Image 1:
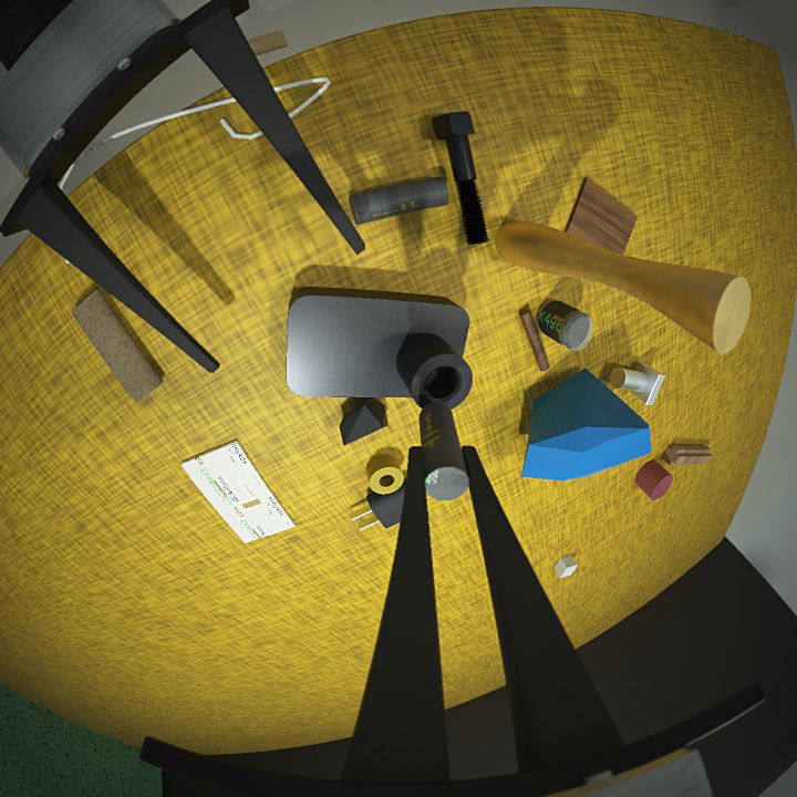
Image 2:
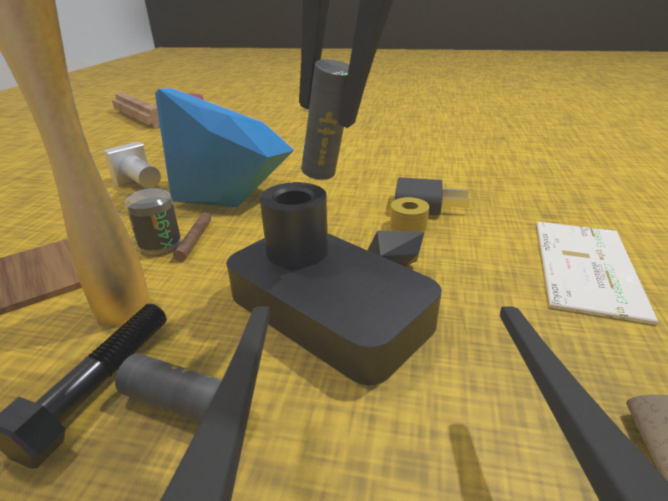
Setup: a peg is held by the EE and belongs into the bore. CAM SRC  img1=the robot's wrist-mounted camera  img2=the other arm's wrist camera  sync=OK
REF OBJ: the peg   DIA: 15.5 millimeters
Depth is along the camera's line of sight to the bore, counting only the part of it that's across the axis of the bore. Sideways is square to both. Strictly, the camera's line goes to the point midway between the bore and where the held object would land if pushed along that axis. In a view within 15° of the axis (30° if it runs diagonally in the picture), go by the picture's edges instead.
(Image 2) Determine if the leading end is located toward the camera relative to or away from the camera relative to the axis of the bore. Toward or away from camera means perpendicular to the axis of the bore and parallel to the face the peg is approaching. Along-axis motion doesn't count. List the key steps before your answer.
Image 2: leading end at [318, 170], bore at [293, 195]
Image 1: leading end at [435, 418], bore at [442, 384]
Let g be the gap along the axis, d the offset away from image 2's camera, and s the offset to the right in image 2
s ≈ 11.9 mm
In image 2 it looks 10.5 mm out along the axis: 0.91 g + 0.42 d - 0.01 s = 10.5
In image 1 it looks 10.0 mm out along the axis: 0.55 g + 0.83 d + 0.03 s = 10.0
Solving: g = 9.1 mm, d = 5.6 mm
Final answer: away
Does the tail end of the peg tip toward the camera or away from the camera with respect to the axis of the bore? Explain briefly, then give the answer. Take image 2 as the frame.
If it were straight, the peg would be seen about 68° from end-on
It's seen about 59° from end-on
Its tail end leans 68 - 59 = 9° toward the camera, so its leading end points away from the camera
Final answer: toward
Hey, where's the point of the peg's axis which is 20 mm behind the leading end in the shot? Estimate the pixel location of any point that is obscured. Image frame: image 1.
[440, 442]
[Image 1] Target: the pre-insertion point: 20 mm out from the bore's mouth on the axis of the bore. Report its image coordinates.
[459, 405]
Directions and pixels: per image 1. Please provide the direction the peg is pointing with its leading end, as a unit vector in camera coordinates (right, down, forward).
[0.00, -0.46, 0.89]
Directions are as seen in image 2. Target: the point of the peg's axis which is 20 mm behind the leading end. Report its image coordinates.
[324, 129]
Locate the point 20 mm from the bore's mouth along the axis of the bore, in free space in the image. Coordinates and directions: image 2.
[290, 152]
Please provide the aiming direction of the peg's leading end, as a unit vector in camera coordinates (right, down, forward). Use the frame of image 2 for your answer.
[-0.16, 0.74, 0.65]
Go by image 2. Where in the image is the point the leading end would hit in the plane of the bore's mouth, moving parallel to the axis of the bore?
[319, 189]
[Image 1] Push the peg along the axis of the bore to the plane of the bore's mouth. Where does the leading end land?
[429, 408]
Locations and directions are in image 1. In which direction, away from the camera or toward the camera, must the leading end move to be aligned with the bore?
toward
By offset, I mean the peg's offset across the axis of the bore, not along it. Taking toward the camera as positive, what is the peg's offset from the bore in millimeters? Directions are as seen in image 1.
-6.6 mm
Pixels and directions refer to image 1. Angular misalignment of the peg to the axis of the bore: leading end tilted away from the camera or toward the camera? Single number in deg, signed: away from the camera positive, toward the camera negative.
9
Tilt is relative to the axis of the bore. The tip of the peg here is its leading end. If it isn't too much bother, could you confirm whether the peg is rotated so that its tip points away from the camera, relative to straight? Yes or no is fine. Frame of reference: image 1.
Yes
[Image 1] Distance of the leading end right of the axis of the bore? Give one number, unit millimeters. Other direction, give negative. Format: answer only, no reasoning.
-11.3
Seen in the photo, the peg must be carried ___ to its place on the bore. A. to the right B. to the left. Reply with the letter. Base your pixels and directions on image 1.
A
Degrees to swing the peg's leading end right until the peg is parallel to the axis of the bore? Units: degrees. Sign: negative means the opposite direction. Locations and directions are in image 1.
-11
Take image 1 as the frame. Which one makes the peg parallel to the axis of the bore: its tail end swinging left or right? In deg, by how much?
11° right
